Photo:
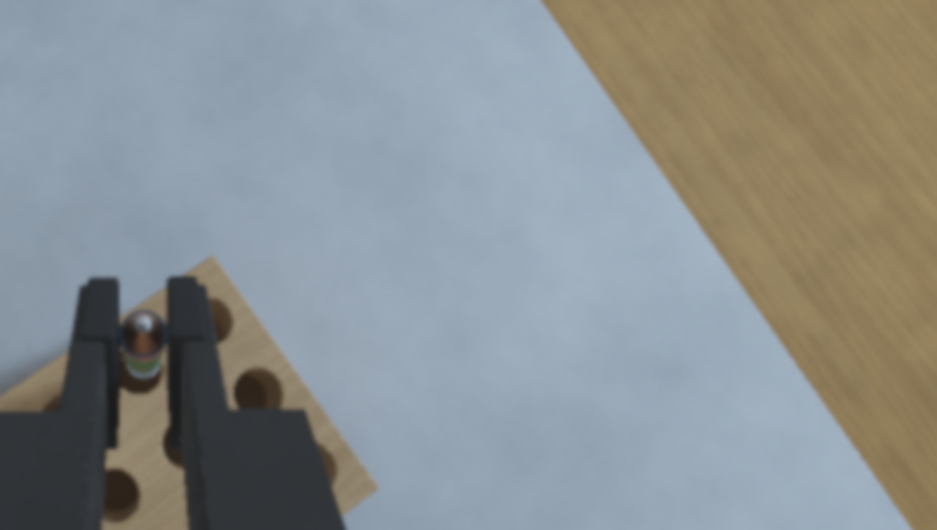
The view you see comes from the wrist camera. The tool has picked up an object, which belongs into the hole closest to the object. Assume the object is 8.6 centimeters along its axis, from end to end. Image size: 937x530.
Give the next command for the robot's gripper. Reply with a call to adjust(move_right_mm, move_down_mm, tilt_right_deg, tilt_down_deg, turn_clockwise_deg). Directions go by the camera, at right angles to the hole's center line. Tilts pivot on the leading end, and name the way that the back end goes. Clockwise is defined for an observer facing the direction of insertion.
adjust(-1.6, 1.6, 0, 0, 0)
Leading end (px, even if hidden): [143, 361]
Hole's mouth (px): [138, 369]
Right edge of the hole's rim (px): [162, 369]
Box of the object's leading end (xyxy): [130, 347, 156, 374]
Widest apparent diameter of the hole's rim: 50 px
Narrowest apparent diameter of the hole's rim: 49 px
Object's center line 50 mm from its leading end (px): [143, 342]
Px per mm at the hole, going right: 3.3
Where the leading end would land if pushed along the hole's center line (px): [143, 364]
